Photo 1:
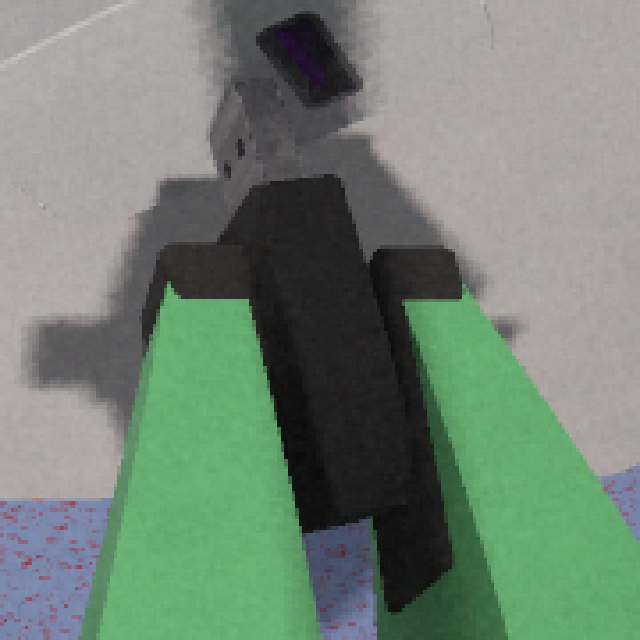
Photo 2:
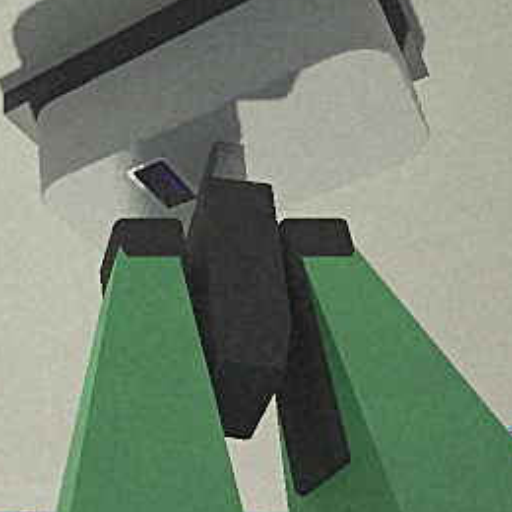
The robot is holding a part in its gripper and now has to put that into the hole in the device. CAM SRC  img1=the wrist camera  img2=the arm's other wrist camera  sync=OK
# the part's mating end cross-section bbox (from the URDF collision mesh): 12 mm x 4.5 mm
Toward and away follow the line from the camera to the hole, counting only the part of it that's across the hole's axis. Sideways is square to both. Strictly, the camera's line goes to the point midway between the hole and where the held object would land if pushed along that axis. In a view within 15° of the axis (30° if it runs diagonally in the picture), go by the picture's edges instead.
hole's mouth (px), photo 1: x=311, y=62
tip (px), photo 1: x=239, y=107
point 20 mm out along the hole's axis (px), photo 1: x=351, y=223
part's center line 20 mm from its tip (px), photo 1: x=291, y=288
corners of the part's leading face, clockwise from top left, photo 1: x=233, y=81, x=275, y=77, x=245, y=131, x=206, y=135
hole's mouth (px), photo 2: x=165, y=185
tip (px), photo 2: x=218, y=173
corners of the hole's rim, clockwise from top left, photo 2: x=131, y=172, x=162, y=159, x=197, y=197, x=168, y=209
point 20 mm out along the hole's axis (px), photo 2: x=182, y=294
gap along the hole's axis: 1.7 mm
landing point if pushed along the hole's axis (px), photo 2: x=216, y=164
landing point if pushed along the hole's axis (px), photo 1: x=237, y=94

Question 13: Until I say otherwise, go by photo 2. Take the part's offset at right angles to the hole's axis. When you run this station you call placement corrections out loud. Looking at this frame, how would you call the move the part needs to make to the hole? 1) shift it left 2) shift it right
1

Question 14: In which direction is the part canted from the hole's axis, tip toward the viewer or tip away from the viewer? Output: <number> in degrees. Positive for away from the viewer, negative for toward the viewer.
15

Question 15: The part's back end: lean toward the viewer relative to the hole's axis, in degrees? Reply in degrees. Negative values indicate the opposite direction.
15

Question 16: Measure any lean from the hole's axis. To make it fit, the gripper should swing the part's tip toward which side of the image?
Left

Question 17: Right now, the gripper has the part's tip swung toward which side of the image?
Right

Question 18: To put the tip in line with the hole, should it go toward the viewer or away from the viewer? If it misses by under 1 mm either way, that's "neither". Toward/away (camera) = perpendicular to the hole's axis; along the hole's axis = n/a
away

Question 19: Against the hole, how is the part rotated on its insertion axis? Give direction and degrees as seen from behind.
Clockwise 39°

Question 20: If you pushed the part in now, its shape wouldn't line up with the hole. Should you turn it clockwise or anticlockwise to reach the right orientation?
Turn it anticlockwise.
